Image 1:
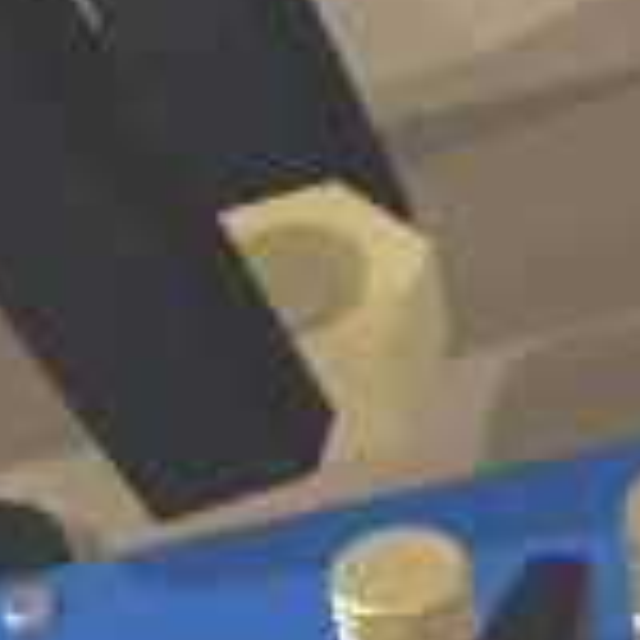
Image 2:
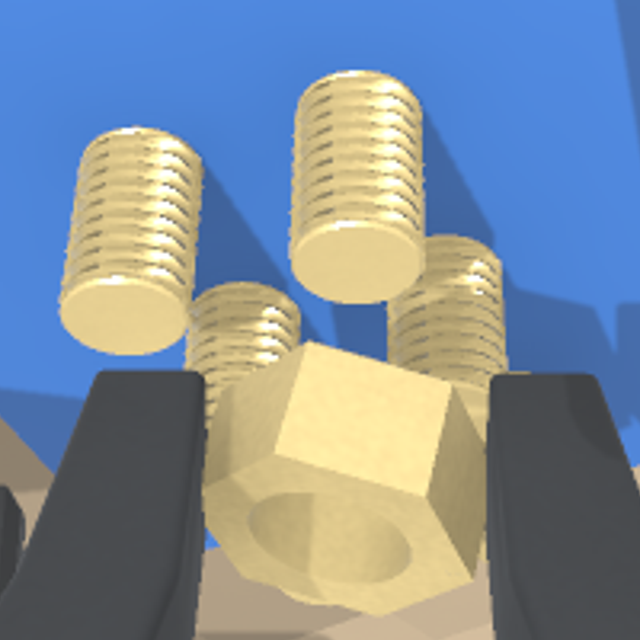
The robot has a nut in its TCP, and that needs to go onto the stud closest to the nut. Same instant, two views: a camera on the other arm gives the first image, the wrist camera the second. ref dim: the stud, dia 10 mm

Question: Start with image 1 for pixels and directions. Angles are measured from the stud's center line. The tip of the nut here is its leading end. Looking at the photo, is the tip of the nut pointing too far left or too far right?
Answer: It's pointing too far right.
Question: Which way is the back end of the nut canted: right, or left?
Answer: It's canted left.
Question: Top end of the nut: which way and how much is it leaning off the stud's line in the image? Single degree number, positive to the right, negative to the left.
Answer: -3°
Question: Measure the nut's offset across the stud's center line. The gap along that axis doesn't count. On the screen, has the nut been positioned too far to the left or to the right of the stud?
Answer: It has been positioned too far to the left.
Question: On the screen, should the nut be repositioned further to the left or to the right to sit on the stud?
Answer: It should be repositioned further to the right.
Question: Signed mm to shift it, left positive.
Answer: -3 mm
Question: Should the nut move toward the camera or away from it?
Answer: toward
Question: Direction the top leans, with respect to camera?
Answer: Toward the camera.
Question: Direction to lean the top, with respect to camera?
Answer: Away from the camera.
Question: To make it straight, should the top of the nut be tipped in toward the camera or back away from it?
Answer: It should be tipped 12 degrees back away from the camera.
